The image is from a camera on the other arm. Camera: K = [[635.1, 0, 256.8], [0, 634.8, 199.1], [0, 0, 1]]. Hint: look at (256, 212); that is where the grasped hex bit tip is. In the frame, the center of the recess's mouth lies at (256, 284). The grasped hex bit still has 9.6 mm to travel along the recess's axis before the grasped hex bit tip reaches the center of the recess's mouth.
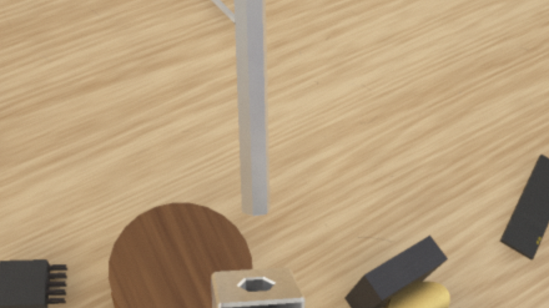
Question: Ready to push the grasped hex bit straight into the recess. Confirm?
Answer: No. Roll the grasped hex bit 10° clockwise, as seen from its back end. Then push it straight in.
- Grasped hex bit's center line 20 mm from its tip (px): (251, 44)
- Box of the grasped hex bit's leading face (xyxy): [242, 207, 270, 216]
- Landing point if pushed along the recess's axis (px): (256, 284)
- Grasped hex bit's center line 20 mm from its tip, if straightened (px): (255, 44)
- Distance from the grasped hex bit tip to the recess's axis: 0 mm
